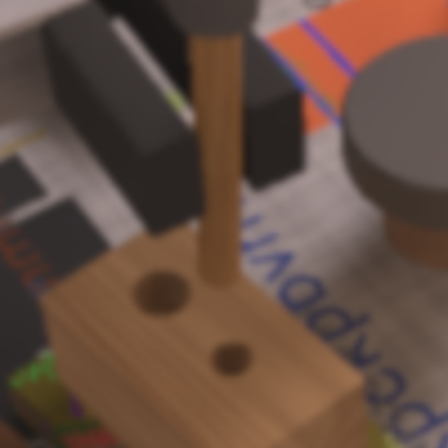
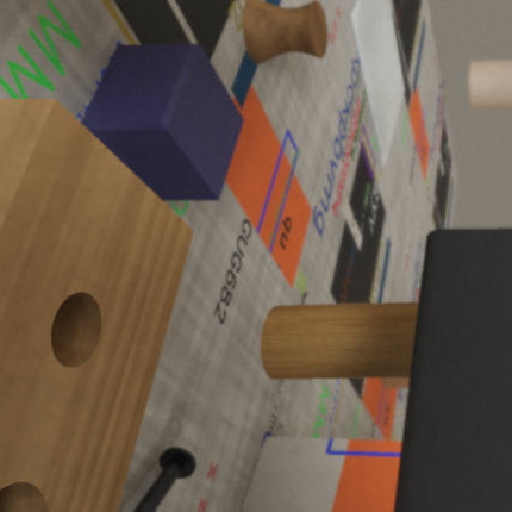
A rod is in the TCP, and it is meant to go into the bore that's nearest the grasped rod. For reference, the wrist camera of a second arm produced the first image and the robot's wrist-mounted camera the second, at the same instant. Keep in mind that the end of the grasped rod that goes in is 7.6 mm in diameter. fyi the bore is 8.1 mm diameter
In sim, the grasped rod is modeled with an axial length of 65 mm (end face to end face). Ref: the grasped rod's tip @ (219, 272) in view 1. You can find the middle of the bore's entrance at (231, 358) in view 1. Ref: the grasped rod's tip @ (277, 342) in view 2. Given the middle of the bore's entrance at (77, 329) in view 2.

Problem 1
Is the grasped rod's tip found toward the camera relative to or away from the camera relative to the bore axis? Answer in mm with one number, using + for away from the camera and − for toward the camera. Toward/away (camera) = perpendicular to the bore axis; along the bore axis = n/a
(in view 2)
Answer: -0.3
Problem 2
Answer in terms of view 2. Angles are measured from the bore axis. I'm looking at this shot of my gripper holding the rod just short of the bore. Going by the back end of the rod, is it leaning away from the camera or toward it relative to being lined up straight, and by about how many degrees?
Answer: Toward the camera, 3°
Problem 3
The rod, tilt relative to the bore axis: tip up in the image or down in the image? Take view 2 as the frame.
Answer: down
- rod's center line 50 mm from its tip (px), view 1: (216, 38)
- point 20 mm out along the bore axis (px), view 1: (223, 285)
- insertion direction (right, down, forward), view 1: [0.03, 0.53, 0.84]
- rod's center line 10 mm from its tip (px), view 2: (368, 340)
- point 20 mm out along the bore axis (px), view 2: (255, 333)
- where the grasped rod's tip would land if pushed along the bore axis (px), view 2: (74, 337)
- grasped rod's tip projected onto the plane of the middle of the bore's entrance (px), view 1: (228, 355)
